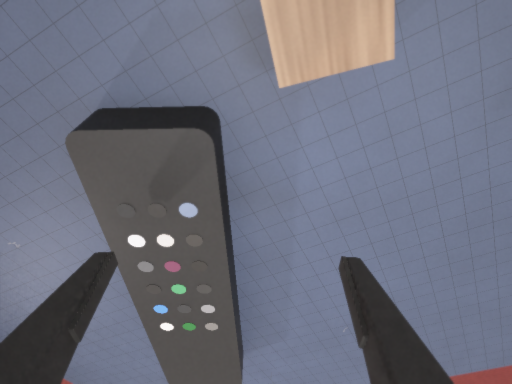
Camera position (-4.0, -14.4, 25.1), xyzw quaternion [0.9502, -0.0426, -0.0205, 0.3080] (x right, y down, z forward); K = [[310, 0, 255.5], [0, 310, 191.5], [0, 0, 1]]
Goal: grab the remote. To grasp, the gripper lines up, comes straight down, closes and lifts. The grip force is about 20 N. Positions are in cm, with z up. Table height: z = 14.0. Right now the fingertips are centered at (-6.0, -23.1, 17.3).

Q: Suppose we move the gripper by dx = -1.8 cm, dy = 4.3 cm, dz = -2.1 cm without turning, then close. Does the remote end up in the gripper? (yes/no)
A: yes

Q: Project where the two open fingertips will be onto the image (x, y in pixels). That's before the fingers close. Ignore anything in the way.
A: (45, 129) and (282, 133)

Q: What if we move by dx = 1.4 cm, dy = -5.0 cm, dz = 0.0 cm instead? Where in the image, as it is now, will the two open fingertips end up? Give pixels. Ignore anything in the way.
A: (183, 329) and (362, 333)

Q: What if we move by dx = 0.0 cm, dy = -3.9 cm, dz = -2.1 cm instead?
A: (160, 278) and (325, 281)
